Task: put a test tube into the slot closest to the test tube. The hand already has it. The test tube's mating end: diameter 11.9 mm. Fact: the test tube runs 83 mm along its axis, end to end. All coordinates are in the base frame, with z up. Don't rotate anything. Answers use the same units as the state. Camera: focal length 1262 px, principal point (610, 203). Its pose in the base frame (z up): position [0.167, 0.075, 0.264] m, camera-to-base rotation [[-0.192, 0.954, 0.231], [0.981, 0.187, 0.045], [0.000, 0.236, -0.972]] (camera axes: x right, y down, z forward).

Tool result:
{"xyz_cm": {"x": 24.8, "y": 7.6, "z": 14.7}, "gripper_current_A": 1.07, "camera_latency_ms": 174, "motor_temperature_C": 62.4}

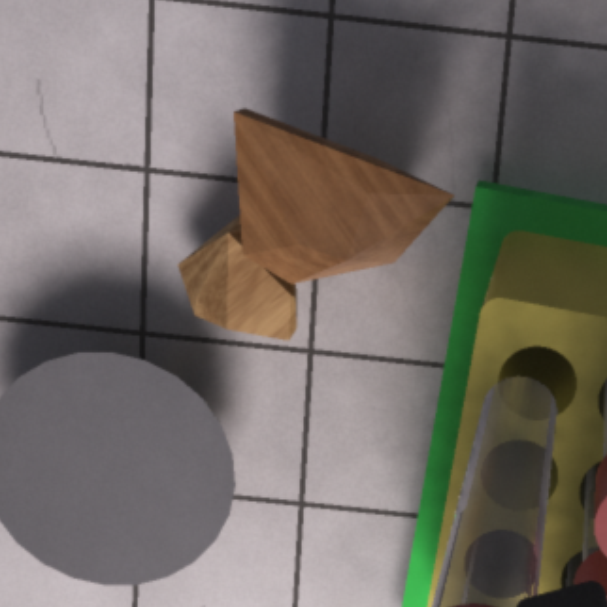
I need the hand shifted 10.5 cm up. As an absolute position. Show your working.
Now at {"x": 24.8, "y": 7.6, "z": 14.7}
Move by {"x": 0.0, "y": 0.0, "z": 10.5}
x: 24.8 + 0.0 = 24.8
y: 7.6 + 0.0 = 7.6
z: 14.7 + 10.5 = 25.2
Final answer: {"x": 24.8, "y": 7.6, "z": 25.2}

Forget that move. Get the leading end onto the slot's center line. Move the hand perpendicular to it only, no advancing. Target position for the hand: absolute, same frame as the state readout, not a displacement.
{"x": 25.2, "y": 7.8, "z": 14.7}
